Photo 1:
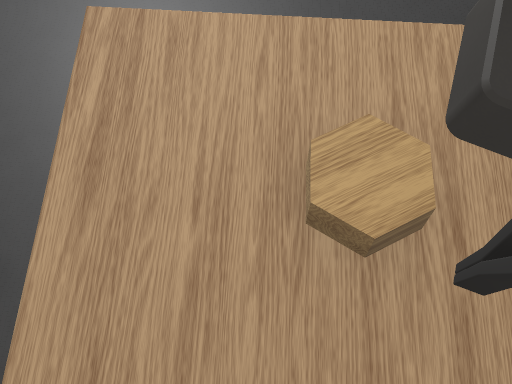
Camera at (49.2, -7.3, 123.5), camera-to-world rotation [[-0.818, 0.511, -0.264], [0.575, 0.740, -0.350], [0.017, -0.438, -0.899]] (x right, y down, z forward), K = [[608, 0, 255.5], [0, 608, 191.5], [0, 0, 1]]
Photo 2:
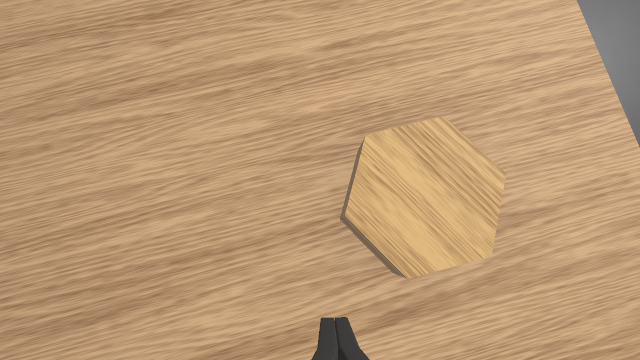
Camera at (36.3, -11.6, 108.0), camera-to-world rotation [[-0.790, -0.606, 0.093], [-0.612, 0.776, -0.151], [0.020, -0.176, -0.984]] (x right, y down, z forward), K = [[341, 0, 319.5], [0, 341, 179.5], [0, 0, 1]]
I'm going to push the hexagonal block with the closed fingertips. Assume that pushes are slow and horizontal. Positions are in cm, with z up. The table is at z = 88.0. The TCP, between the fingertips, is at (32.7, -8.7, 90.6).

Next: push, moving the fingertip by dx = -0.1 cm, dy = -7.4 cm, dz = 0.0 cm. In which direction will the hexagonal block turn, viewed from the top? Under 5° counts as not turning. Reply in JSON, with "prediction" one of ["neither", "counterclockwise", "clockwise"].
{"prediction": "counterclockwise"}

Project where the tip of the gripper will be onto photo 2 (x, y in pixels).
(424, 217)

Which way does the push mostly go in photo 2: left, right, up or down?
up
